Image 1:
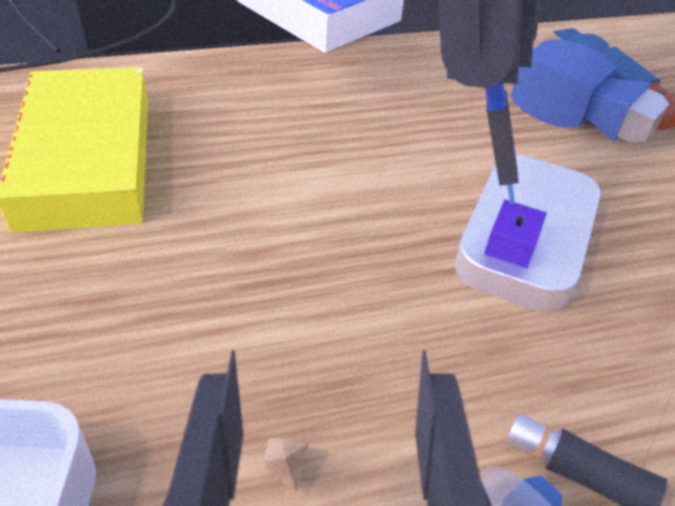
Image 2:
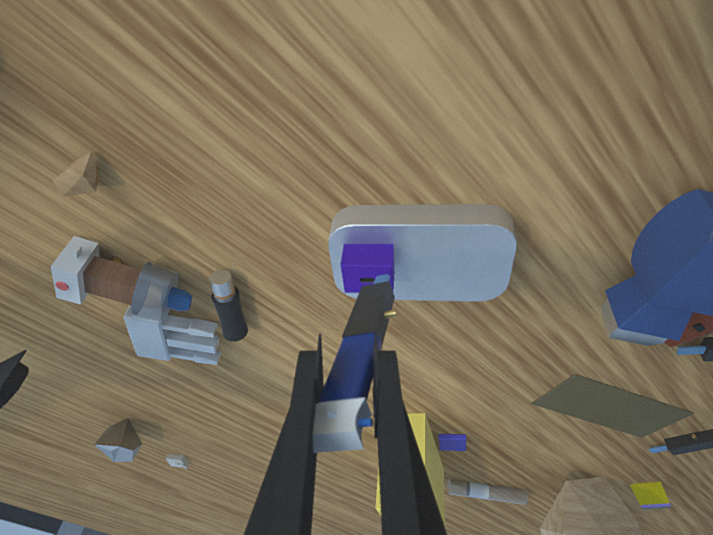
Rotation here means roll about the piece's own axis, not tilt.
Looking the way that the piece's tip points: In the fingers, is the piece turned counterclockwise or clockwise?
Counterclockwise
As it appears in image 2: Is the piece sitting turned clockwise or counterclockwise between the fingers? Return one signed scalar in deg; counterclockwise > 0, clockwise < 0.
18
